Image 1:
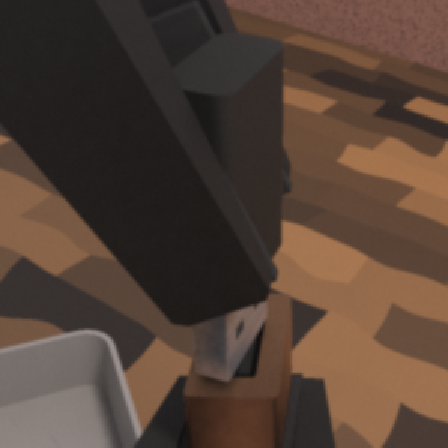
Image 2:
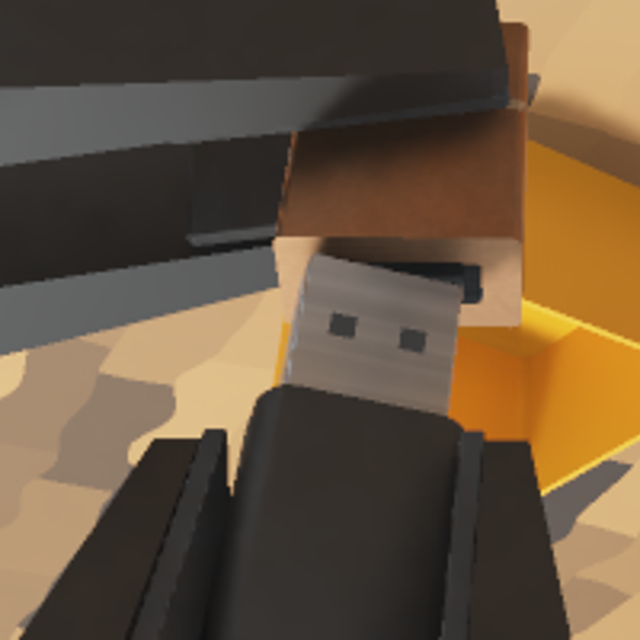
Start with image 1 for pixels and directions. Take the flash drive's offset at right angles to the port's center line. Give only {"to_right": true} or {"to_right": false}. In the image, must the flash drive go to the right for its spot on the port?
{"to_right": true}
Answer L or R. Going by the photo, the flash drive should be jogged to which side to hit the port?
R
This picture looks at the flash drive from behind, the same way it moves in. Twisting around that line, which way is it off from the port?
Clockwise.
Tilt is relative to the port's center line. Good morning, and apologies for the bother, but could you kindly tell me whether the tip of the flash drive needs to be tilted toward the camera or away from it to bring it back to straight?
Toward
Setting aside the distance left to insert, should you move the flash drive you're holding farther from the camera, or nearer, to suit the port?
Farther
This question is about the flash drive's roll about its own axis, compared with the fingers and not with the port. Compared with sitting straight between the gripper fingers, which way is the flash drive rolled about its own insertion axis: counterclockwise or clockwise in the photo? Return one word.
clockwise
